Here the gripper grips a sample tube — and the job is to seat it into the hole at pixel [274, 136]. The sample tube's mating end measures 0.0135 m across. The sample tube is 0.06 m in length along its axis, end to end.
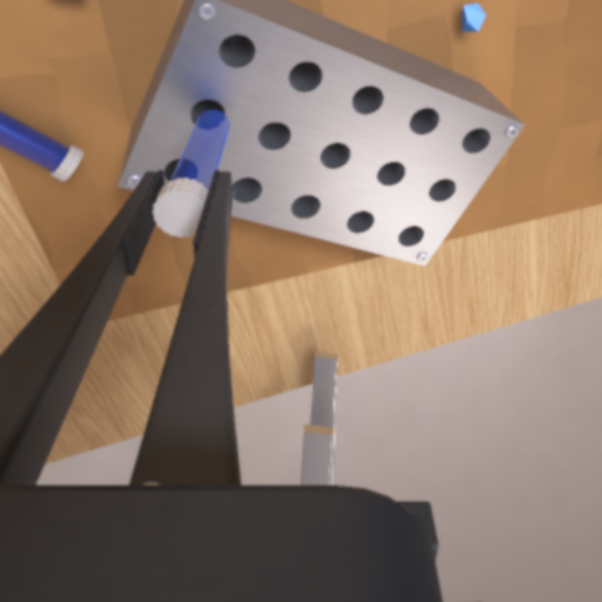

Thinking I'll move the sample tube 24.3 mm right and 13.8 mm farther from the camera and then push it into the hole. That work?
Not yet. Swing the sample tube's back end 10 deg right and 5 deg farther from the camera, pivoting on its tip. Then make that move, and guide it straight in.
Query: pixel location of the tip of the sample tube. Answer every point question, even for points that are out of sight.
x=213, y=123
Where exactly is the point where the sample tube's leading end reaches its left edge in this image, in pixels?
x=199, y=124
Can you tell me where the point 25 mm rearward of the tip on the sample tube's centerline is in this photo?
x=202, y=155
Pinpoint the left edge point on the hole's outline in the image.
x=258, y=138
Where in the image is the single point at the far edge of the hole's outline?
x=276, y=149
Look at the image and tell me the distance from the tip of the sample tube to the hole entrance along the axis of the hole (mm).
5.3
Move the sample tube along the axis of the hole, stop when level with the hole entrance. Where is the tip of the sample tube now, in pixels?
x=213, y=117
